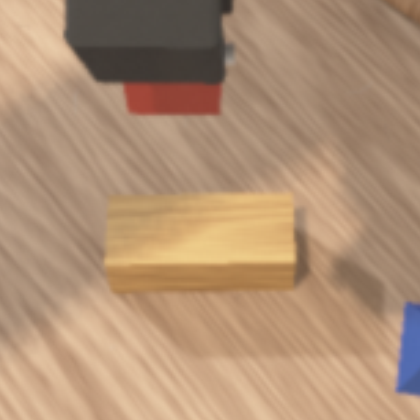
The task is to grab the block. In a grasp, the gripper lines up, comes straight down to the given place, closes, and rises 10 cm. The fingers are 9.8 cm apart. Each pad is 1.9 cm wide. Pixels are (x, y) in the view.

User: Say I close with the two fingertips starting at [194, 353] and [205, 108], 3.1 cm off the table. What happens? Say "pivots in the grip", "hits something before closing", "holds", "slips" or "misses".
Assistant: misses
